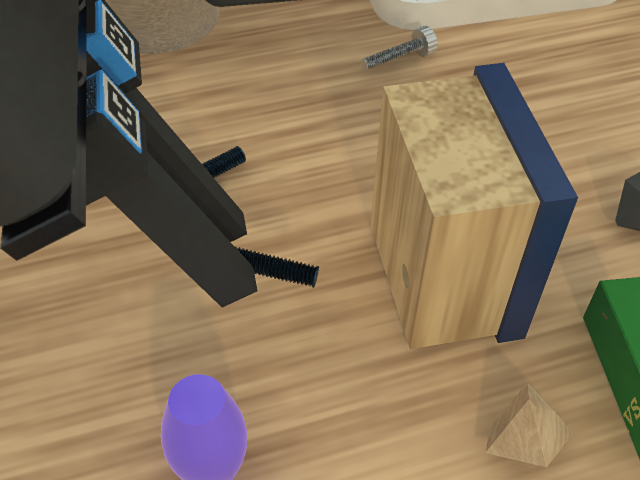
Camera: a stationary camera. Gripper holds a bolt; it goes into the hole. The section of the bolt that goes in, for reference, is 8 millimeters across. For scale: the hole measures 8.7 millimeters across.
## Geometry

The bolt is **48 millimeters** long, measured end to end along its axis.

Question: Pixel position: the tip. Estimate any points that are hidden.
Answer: x=316, y=277
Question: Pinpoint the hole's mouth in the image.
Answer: x=405, y=276
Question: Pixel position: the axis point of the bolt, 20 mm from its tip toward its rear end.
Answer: x=259, y=263
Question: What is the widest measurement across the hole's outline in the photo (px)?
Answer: 25 px
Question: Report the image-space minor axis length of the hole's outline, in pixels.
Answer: 6 px
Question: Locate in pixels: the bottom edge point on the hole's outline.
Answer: x=407, y=288
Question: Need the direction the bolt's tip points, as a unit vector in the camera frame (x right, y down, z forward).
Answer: [0.97, 0.22, -0.08]
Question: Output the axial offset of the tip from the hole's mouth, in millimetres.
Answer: 31.6 mm
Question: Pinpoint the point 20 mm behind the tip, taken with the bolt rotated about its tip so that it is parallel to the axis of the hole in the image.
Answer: x=257, y=286
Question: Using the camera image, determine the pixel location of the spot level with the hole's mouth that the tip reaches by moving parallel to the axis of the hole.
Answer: x=407, y=263
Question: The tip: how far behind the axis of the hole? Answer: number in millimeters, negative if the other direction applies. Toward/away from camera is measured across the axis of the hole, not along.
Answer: -5.3
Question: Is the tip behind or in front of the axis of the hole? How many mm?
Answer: in front, 5.3 mm
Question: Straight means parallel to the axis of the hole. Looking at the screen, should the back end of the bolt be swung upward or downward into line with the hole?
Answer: downward
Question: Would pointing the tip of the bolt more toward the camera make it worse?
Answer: Yes
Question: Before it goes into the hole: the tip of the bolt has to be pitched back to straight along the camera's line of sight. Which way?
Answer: Away from the lens
